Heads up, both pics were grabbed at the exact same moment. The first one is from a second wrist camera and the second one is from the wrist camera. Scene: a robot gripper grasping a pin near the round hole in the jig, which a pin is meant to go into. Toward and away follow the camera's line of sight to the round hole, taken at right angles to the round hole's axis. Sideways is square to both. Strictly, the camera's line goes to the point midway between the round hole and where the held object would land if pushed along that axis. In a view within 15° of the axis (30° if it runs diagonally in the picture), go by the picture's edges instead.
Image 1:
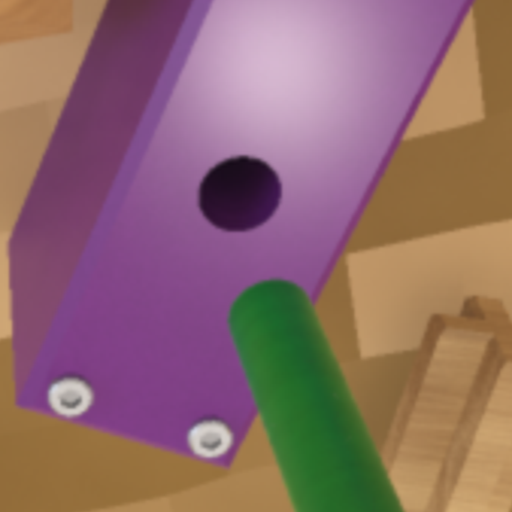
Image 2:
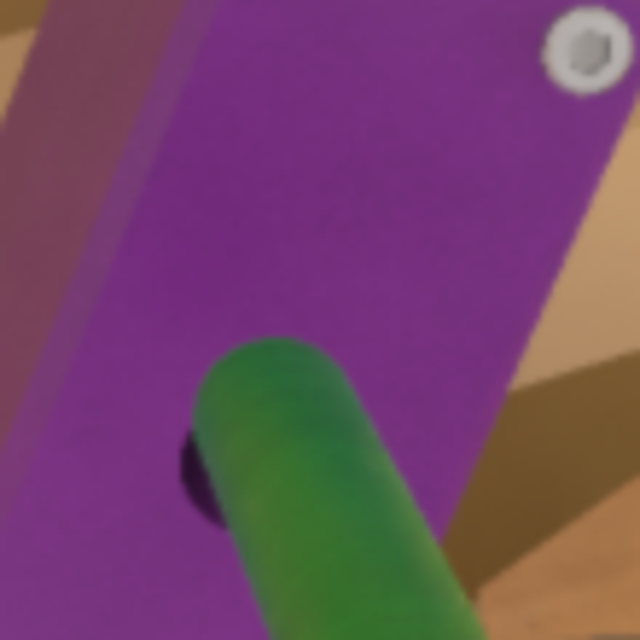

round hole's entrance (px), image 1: (239,194)
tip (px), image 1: (270,316)
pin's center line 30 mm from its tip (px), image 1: (330,465)
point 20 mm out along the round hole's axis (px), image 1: (263,274)
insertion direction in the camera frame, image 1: [-0.02, -0.53, 0.84]
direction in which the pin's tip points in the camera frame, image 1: [-0.08, -0.53, 0.84]
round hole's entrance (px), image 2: (255,462)
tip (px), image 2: (273,414)
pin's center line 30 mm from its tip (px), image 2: (348,579)
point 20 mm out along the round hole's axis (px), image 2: (315,562)
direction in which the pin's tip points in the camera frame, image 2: [0.04, -0.28, 0.96]
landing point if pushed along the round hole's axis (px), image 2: (229,346)
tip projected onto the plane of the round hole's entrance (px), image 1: (251,253)
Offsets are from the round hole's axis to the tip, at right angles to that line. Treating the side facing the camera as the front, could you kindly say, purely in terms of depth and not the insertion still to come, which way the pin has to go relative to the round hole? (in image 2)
Toward the back
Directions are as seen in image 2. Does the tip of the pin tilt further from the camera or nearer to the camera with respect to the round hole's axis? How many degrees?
further, 2°
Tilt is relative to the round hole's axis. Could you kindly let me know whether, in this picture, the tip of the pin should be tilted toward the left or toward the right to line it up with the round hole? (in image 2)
The tip should be tilted toward the left.
